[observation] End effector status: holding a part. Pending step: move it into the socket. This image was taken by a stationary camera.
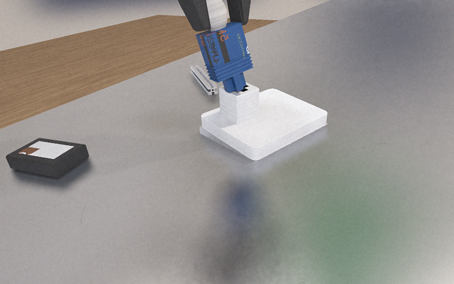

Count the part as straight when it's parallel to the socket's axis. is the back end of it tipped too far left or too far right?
left
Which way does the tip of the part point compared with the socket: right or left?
Right
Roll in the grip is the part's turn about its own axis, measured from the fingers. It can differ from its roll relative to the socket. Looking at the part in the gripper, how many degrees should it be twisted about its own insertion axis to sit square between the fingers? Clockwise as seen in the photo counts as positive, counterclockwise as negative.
-13°
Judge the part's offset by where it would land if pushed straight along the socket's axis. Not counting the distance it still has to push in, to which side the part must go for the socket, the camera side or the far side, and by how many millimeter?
To the far side, 7 mm.
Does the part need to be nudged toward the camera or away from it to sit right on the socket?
Away from it
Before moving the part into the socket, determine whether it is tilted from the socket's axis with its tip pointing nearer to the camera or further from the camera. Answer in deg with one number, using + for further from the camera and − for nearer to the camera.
-4
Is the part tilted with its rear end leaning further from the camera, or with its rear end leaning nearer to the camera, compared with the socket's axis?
further
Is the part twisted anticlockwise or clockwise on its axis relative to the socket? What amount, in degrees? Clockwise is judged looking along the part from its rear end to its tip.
clockwise, 11°
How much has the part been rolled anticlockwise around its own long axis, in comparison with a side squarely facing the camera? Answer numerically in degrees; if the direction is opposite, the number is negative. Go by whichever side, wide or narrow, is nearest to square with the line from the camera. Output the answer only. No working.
22
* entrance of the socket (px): (239, 87)
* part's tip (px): (236, 88)
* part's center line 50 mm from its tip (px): (217, 24)
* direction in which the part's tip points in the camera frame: [0.24, 0.85, 0.48]
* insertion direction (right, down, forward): [-0.02, 0.85, 0.53]
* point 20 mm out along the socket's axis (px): (238, 63)
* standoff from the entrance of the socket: 2 mm
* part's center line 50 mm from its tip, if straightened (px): (234, 23)
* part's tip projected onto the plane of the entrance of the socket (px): (236, 91)
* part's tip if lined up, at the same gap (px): (239, 85)
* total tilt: 15°
